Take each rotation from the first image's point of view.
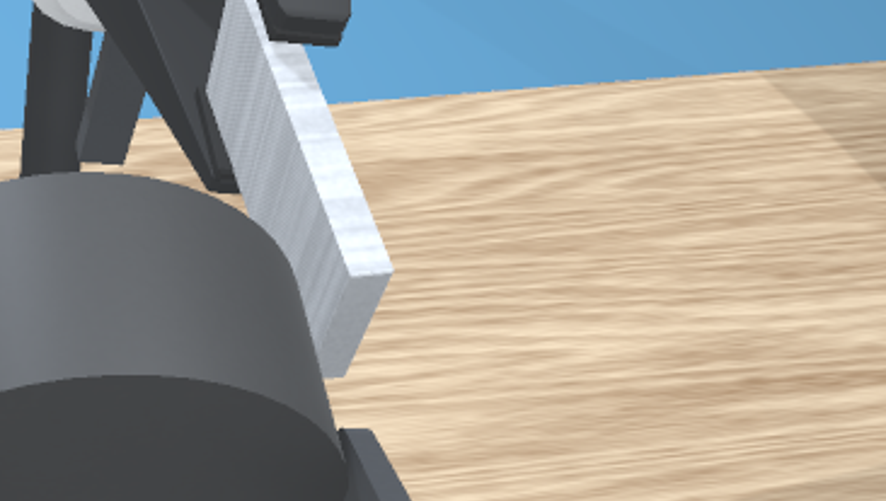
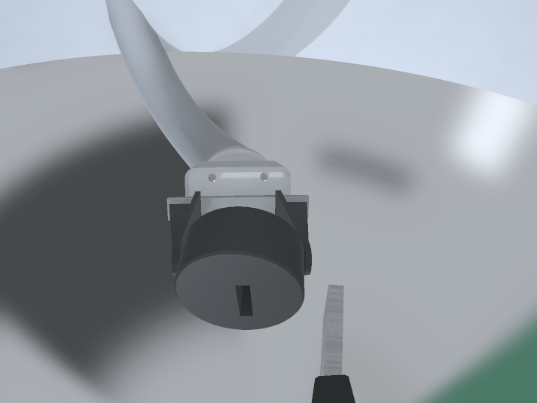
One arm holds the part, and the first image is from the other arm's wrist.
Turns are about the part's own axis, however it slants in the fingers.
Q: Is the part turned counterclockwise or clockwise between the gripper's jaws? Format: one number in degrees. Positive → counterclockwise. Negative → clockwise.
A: +7
